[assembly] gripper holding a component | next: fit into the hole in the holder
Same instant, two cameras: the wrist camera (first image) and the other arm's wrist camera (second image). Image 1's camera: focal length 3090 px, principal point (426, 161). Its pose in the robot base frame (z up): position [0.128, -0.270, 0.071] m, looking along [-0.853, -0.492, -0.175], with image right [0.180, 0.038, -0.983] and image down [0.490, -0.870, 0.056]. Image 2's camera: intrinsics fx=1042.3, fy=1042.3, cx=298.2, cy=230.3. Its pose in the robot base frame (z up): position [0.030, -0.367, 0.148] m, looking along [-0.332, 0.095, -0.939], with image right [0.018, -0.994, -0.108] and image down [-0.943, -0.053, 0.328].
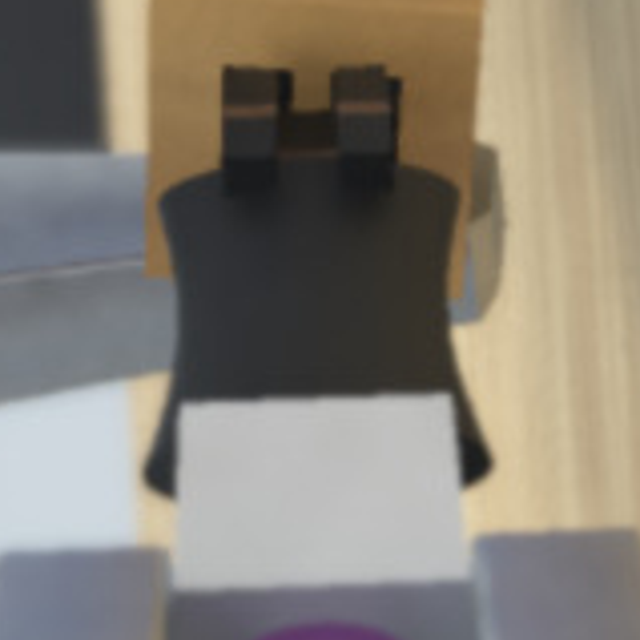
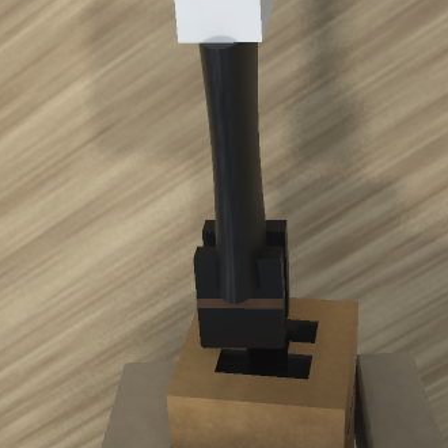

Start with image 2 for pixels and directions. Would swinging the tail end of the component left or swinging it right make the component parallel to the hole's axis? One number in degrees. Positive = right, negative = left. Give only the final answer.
1
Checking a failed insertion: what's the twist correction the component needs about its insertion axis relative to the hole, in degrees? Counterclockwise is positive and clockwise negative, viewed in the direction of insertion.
-4°
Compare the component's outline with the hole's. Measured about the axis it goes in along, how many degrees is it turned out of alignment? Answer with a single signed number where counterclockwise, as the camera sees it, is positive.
+4 degrees
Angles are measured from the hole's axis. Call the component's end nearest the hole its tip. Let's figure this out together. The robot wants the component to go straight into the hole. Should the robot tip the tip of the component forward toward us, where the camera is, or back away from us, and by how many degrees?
Back away from us, 6 degrees.
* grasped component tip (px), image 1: (307, 135)
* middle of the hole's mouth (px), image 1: (309, 149)
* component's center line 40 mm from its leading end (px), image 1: (321, 561)
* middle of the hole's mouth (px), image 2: (268, 345)
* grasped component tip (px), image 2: (247, 327)
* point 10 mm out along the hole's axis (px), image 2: (266, 269)
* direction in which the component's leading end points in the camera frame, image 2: [0.03, 0.89, 0.45]
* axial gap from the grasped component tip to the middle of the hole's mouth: 2 mm
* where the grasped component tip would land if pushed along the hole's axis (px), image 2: (247, 344)
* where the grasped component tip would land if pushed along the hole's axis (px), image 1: (310, 114)
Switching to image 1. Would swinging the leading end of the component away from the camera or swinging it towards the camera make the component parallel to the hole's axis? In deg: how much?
towards, 3 degrees
